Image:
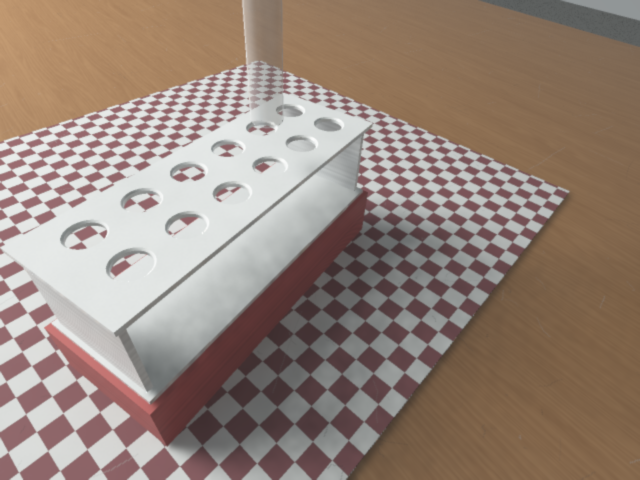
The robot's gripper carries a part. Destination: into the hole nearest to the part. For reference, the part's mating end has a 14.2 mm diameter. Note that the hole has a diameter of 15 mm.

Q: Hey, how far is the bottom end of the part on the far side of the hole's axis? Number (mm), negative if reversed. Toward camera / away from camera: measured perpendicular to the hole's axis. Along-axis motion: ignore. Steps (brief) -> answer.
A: Lower end at (267, 121), hole at (270, 165)
Gap along the axis ≈ 21.6 mm
Pushed straight in, it lands at (268, 163)
Its miss has a component of 2.5 px away from the camera
Scale that way ≈ 1.17 px/mm
Offset = 2.5 / 1.17 = 2.1 mm
=> +2.1
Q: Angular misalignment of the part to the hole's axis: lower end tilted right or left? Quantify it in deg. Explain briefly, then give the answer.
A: Lower end at (267, 121)
30 mm back along its center line: (264, 49)
If it were straight, that would be at (264, 49)
The difference has a component of 0.0 px left
At about 2.6 px/mm, that's 0.0 / 2.6 = 0.0 mm
Its tail end leans asin(0.0 / 30) = 0° that way
=> 0 deg
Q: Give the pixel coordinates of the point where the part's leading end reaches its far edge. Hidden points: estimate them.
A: (266, 114)
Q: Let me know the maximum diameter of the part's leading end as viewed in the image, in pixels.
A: 29
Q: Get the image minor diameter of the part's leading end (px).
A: 14
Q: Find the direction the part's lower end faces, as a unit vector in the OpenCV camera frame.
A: [-0.05, 0.73, 0.69]
